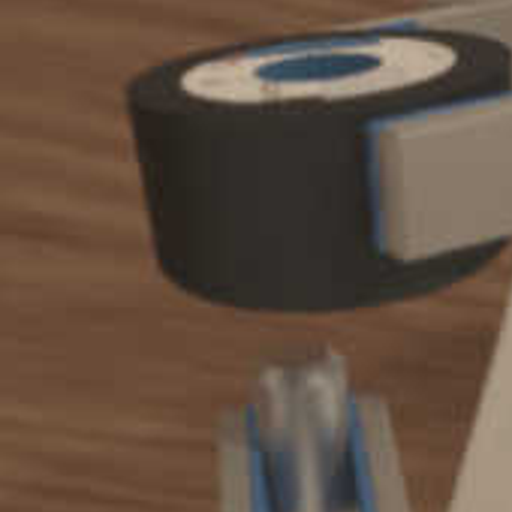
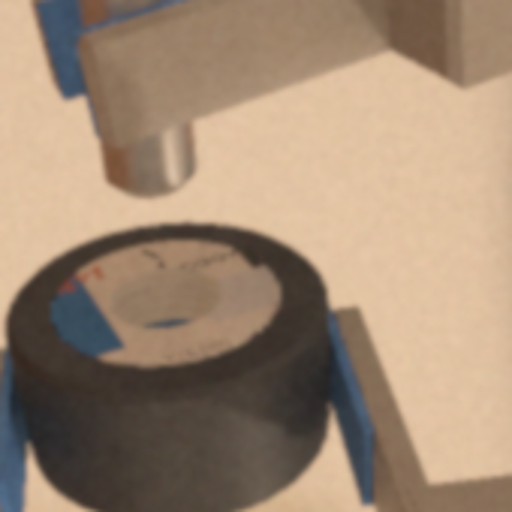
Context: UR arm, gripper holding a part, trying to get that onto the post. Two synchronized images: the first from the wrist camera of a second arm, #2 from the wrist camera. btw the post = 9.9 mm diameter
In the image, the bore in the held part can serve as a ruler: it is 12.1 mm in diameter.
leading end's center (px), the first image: [333, 242]
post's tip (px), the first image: [295, 354]
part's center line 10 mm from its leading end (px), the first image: [324, 142]
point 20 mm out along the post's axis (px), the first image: [272, 163]
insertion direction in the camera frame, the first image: [0.09, 0.85, 0.52]
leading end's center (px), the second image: [165, 297]
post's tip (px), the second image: [152, 183]
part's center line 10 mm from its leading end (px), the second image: [174, 371]
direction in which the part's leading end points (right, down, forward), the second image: [-0.07, -0.81, -0.58]
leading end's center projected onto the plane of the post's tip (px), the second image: [154, 206]
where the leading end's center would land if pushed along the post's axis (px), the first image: [342, 341]

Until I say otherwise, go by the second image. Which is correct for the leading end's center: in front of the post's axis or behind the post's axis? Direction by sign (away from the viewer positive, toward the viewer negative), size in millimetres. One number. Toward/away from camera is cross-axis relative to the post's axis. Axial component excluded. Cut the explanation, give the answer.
-5.4

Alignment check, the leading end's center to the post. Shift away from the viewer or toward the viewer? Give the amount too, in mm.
5.4 mm away
